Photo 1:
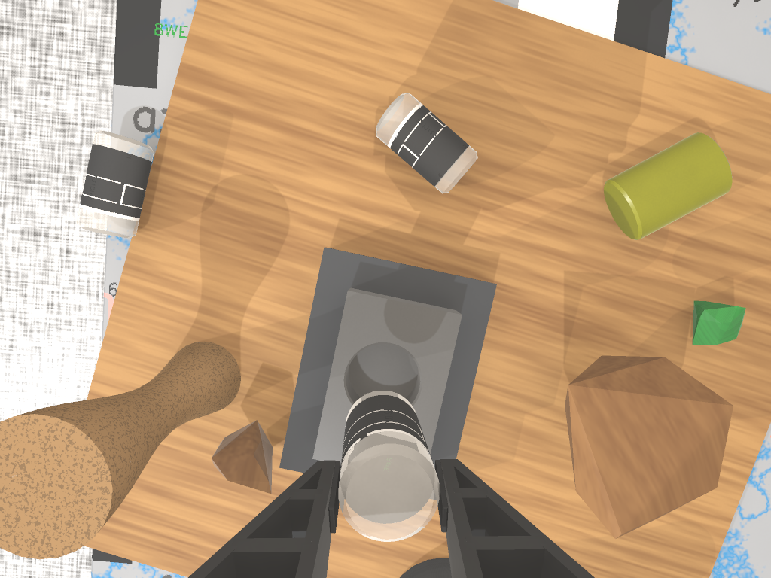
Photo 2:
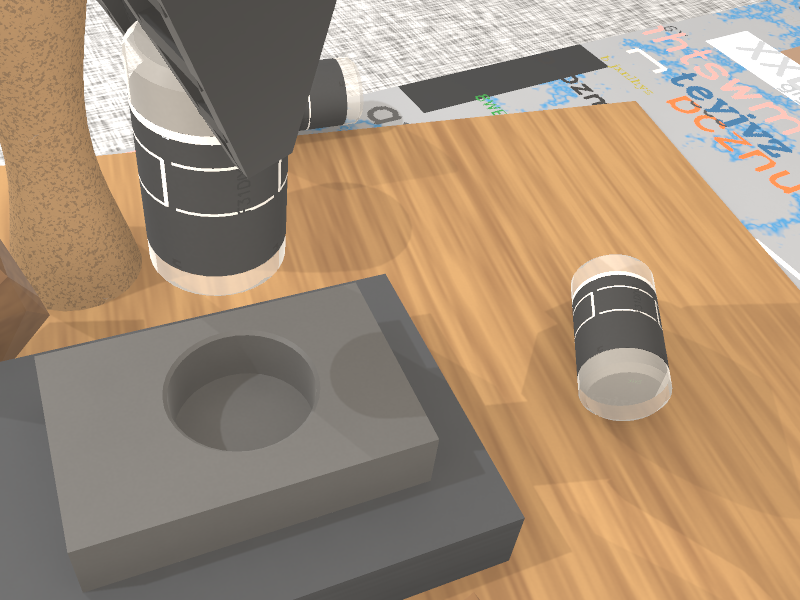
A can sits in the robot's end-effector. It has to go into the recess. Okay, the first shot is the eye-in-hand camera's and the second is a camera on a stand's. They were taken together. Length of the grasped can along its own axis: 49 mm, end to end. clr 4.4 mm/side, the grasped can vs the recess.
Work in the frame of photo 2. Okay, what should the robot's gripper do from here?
Swing the can's rear end 3° farther from the camera, pivoting on its leading end. Then slide it straight in.
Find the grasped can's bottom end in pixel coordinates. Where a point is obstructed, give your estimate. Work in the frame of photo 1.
[381, 423]
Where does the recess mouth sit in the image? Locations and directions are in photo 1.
[383, 381]
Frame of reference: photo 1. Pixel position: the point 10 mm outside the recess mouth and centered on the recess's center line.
[383, 387]
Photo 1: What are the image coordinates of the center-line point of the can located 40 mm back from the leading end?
[387, 479]
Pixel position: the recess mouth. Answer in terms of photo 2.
[242, 387]
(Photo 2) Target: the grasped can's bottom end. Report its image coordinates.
[218, 253]
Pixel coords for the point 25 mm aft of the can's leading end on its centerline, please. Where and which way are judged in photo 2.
[213, 155]
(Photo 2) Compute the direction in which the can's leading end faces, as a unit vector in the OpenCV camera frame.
[-0.12, 0.67, 0.74]
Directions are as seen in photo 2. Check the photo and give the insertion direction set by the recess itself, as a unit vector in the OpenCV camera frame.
[-0.09, 0.70, 0.71]
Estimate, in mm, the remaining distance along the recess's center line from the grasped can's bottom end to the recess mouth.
44.7 mm
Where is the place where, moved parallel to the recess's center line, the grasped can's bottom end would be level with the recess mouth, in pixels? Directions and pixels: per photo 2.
[230, 391]
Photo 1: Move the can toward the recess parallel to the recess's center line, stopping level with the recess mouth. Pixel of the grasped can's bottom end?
[382, 387]
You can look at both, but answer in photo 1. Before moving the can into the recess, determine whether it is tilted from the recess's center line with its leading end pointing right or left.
Left
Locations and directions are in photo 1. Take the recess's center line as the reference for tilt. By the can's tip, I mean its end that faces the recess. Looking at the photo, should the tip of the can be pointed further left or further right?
It should be pointed further right.
